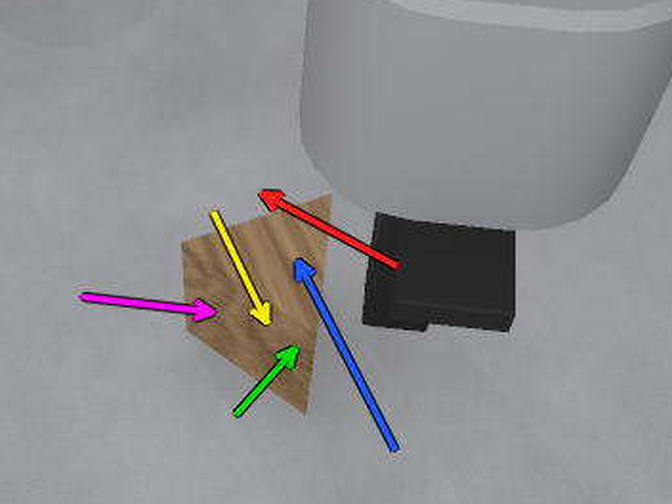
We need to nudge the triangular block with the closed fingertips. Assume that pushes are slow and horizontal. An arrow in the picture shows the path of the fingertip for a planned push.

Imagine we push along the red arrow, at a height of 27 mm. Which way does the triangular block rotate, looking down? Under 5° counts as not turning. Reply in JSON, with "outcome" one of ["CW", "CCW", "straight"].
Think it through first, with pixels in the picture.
The push goes from (395, 265) to (263, 194).
In the picture, it goes mostly left.
The center of mass is at (273, 301). Projected to the push's height, it's at (274, 285).
The push's line passes above the center of mass.
Pushing left, above the center of mass, turns it counterclockwise.
Answer: {"outcome": "CCW"}
